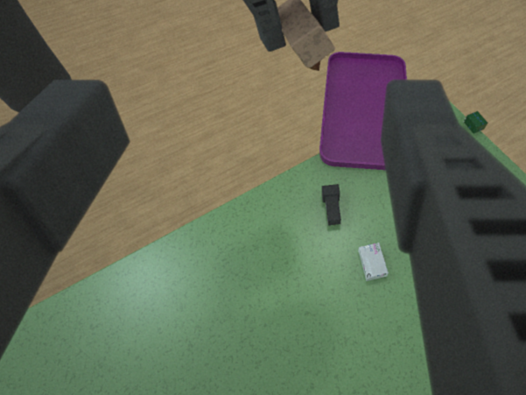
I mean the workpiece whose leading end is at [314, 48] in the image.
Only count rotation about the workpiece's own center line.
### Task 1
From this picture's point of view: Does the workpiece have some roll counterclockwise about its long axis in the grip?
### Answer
yes

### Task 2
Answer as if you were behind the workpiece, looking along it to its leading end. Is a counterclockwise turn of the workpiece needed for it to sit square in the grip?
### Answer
yes
